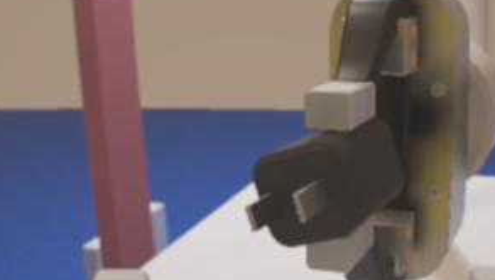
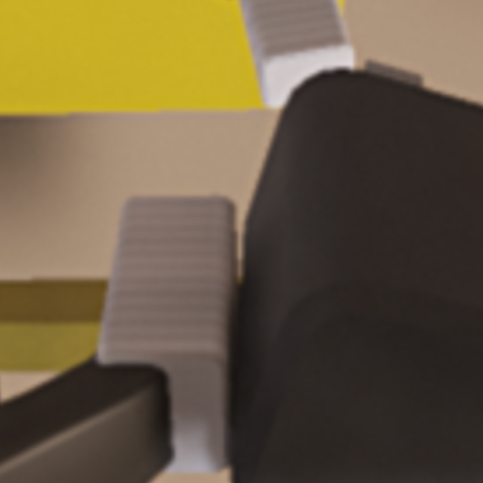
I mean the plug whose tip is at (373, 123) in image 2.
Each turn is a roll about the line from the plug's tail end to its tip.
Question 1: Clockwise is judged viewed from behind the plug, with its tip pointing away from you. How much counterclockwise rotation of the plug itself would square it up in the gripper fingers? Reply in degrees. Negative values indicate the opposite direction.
17.8
